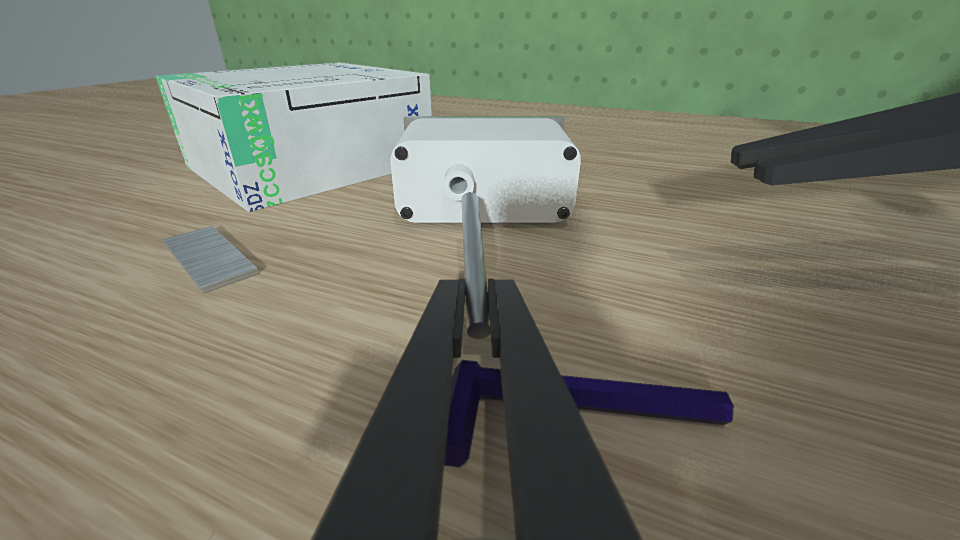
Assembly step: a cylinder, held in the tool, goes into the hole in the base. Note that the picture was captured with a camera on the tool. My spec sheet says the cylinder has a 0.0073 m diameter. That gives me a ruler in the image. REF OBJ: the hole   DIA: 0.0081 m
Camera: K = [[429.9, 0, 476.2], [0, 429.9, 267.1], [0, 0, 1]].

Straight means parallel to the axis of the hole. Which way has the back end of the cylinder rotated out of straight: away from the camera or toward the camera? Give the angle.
Away from the camera, 8.8°

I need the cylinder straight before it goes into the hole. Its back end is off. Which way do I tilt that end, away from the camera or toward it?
Toward the camera.

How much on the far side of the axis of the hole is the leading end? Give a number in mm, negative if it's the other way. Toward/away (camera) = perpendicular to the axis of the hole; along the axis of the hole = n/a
+1

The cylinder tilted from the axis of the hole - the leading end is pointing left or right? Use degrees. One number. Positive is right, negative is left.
-3.5

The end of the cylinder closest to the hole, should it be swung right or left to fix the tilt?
It should be swung right.

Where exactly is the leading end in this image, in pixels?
x=469, y=199

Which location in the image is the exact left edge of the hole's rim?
x=449, y=185

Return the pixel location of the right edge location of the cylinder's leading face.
x=478, y=200

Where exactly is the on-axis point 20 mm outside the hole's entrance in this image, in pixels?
x=456, y=202

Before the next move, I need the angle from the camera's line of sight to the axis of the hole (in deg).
19.6

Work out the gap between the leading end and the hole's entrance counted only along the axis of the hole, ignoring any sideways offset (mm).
13

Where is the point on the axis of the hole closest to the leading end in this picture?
x=457, y=196

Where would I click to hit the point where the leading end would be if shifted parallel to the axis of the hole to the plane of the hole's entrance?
x=470, y=189
